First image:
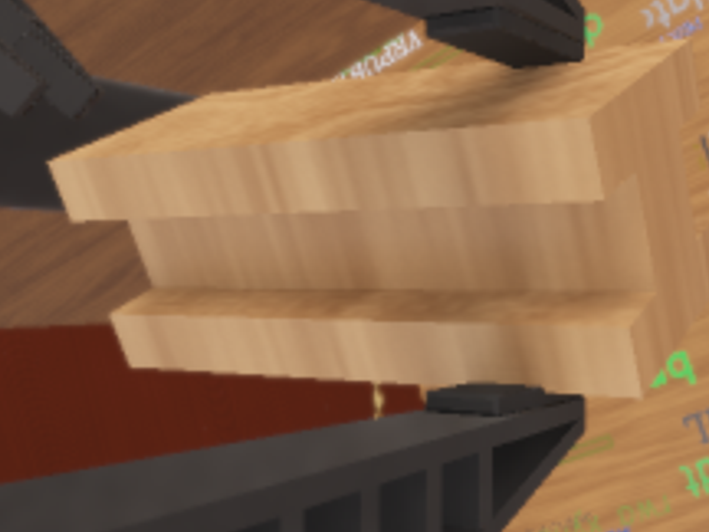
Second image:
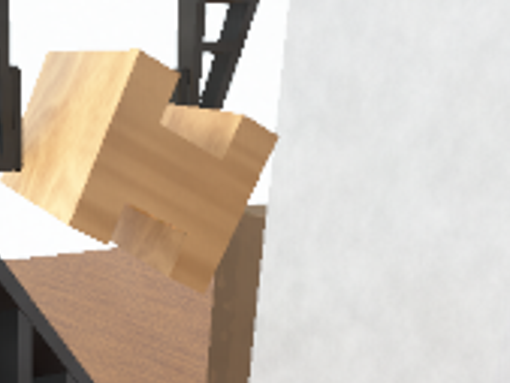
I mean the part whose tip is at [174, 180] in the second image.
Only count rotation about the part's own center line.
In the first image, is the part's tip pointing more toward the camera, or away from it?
away

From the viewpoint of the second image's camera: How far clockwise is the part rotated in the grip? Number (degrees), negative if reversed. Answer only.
25.2
